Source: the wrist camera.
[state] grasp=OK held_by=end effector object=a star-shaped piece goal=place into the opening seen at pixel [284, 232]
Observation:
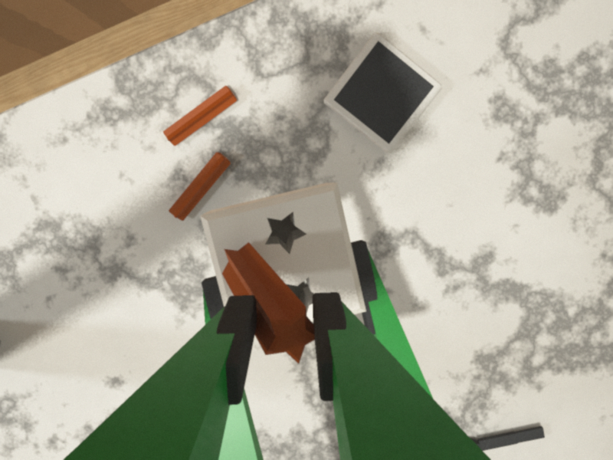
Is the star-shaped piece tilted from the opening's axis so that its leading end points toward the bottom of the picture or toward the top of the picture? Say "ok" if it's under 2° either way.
Up
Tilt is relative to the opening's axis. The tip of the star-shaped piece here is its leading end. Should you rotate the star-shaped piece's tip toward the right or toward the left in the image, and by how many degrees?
Toward the right, 14°
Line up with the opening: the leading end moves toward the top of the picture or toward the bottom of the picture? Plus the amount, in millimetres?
9.5 mm up
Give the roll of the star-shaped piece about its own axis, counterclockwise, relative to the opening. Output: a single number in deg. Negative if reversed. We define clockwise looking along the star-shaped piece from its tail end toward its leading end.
-1
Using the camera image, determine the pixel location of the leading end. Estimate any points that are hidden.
(239, 260)
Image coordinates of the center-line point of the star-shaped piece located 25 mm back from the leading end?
(256, 284)
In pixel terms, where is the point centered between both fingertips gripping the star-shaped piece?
(284, 308)
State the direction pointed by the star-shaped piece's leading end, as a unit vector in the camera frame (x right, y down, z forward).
[-0.33, -0.22, 0.92]
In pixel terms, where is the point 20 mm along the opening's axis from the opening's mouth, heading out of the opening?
(287, 239)
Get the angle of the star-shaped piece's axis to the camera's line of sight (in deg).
20
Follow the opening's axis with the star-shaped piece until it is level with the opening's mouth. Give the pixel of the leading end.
(240, 259)
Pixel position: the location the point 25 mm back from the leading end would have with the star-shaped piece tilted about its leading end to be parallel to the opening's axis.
(235, 274)
